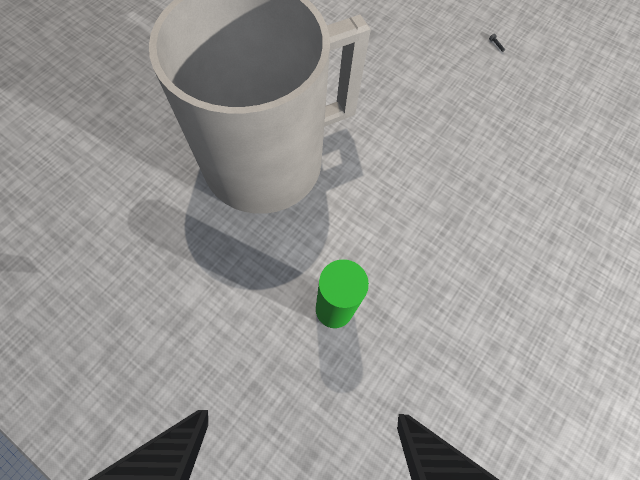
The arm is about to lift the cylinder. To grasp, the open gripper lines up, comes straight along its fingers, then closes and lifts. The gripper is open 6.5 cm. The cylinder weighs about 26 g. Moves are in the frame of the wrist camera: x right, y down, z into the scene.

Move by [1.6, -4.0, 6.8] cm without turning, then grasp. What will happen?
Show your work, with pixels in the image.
Open fingertips: [277, 280] and [403, 284]
Their height above the table: 5.0 cm
Way in: clear.
The fingers overlap it by 1.9 cm from their tips.
Width at the pads: 2.3 cm
Once gripped, the pads press on it head-on.
Weight: about 26 g
Center of mass: [338, 297]
The pads can hold that.
Answer: It's held firmly, and lifts cleanly.

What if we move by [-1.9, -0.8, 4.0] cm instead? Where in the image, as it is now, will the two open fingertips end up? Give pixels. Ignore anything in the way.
[189, 359] and [336, 363]

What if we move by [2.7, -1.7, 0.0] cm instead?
[287, 366] and [476, 370]

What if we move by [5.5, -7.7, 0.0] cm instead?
[370, 192] and [557, 199]

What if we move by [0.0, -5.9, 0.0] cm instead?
[208, 243] and [397, 249]
